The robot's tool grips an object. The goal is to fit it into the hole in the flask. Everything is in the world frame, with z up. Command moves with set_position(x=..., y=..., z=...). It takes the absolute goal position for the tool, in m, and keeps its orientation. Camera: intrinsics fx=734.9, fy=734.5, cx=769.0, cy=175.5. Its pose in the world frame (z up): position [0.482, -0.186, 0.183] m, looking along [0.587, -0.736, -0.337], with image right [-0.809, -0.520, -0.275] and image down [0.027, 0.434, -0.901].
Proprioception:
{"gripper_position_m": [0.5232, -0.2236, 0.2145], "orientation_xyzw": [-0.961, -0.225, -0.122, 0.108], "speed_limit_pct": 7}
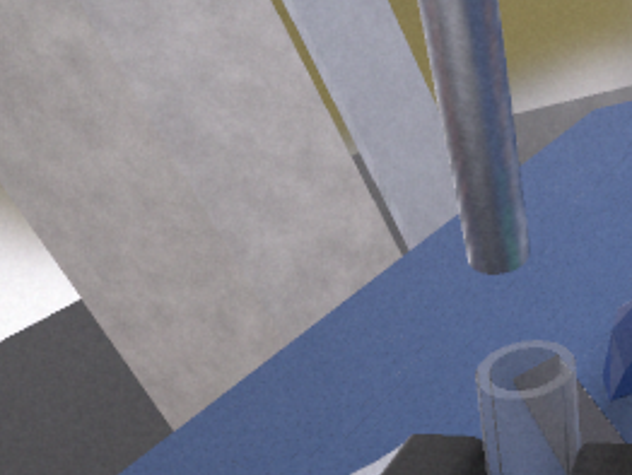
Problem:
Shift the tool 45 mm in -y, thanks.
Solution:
set_position(x=0.5232, y=-0.2686, z=0.2145)
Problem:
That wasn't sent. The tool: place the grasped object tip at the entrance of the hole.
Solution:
set_position(x=0.5258, y=-0.2222, z=0.2002)
